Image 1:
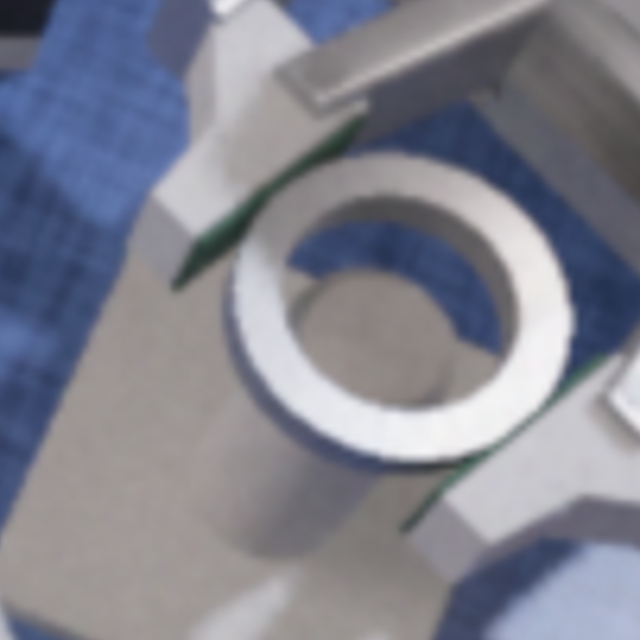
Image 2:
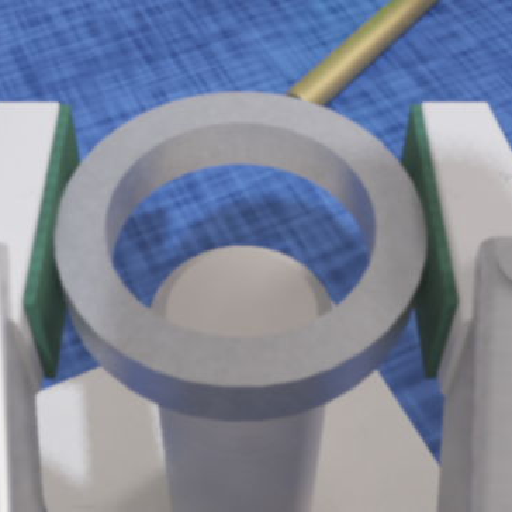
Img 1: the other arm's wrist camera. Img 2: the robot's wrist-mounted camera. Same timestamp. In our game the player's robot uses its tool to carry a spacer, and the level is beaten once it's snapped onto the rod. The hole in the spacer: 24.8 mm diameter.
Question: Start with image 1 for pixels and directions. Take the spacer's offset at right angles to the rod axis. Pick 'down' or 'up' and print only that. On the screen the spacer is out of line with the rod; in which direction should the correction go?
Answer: up

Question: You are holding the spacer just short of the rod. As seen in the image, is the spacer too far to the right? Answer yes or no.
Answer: No

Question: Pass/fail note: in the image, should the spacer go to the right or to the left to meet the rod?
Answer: To the right

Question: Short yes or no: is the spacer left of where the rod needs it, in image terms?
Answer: Yes
